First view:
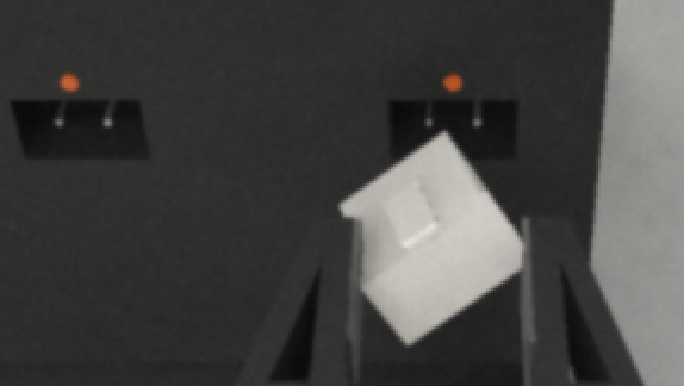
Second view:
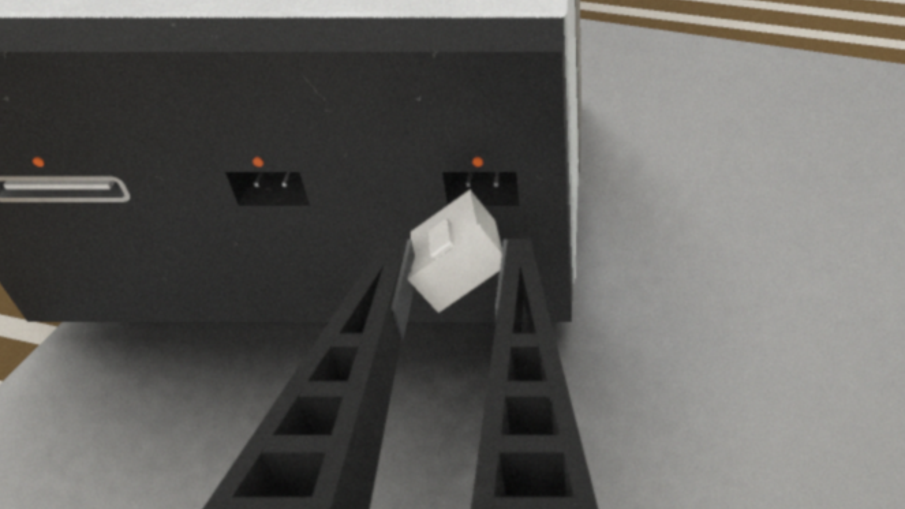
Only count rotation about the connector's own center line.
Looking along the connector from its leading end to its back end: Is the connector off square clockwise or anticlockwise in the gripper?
Clockwise
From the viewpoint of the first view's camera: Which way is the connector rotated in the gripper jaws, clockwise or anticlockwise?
Anticlockwise
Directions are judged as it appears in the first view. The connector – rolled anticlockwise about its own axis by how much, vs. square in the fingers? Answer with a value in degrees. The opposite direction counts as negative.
33
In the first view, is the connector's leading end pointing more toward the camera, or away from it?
Away
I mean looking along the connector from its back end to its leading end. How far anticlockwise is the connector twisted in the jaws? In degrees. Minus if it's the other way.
33
